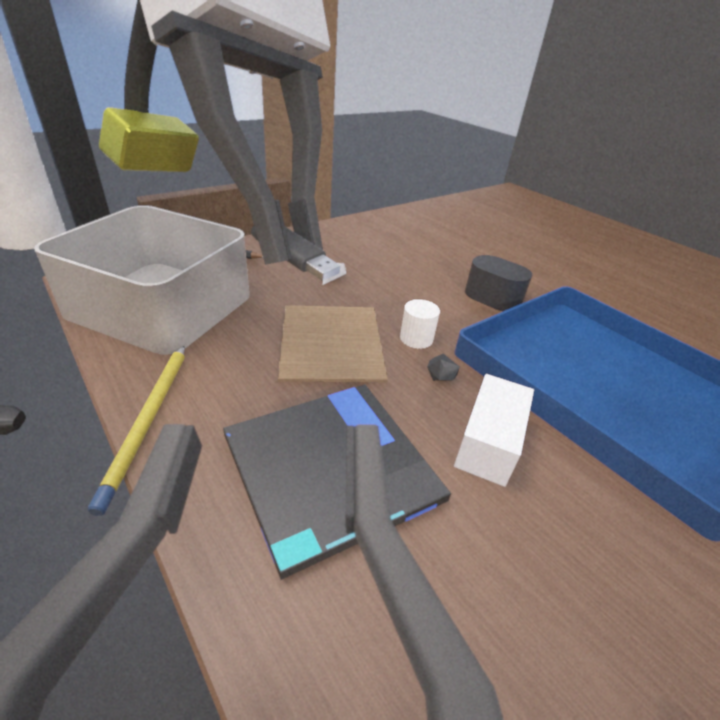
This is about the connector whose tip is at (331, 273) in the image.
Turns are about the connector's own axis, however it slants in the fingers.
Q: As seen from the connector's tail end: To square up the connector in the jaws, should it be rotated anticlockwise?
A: Yes
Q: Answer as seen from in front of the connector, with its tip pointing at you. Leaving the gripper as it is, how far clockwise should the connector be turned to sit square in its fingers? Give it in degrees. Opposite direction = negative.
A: 13
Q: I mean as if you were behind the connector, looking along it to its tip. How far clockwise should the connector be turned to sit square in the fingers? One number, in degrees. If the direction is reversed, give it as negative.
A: -13
